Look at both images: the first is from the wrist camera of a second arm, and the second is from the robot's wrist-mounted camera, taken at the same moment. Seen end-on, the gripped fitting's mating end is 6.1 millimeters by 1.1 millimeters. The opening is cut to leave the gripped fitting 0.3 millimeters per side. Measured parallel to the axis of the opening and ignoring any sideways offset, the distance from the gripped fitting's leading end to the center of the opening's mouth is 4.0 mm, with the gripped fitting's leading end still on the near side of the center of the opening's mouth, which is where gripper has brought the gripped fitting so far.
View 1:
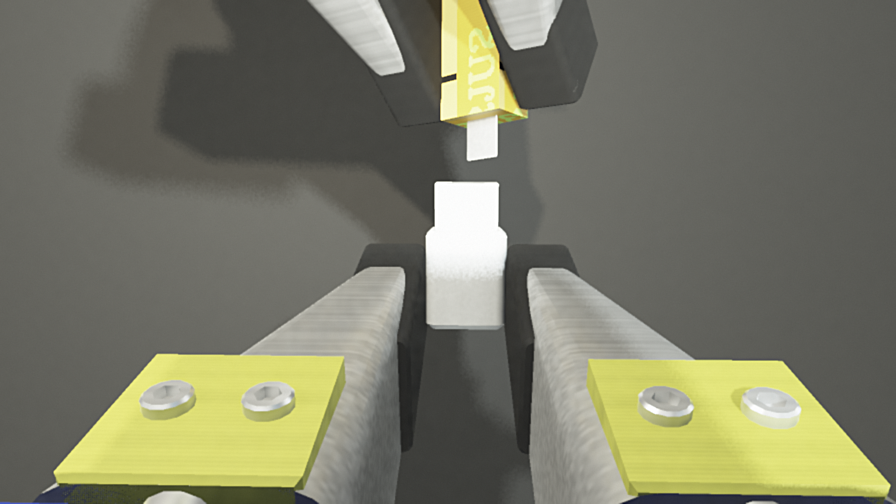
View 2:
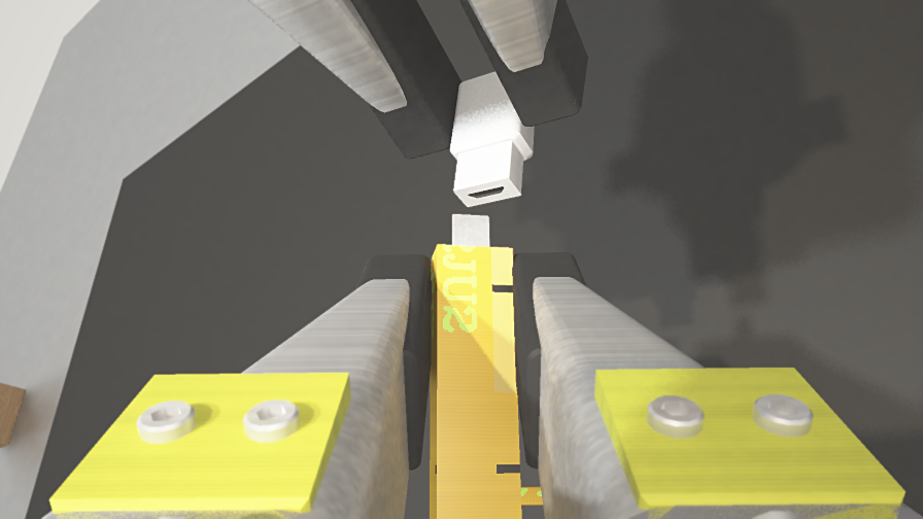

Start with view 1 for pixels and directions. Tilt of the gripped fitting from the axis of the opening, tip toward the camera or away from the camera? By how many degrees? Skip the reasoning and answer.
toward, 13 deg
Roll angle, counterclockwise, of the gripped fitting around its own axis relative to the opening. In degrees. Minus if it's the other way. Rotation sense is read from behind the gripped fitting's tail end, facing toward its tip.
-39
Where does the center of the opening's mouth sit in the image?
[466, 183]
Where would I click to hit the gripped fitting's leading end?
[483, 159]
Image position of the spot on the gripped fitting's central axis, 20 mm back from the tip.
[483, 39]
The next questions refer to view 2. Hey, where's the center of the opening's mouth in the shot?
[487, 193]
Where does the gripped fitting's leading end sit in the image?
[470, 216]
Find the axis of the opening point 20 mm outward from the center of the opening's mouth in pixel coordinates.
[476, 301]
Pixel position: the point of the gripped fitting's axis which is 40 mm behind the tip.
[473, 471]
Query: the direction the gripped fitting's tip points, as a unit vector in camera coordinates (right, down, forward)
[-0.01, -0.95, 0.32]
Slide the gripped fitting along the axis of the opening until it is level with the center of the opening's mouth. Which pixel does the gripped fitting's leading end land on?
[472, 196]
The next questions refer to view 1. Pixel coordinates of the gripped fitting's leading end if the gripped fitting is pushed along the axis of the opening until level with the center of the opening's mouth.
[483, 183]
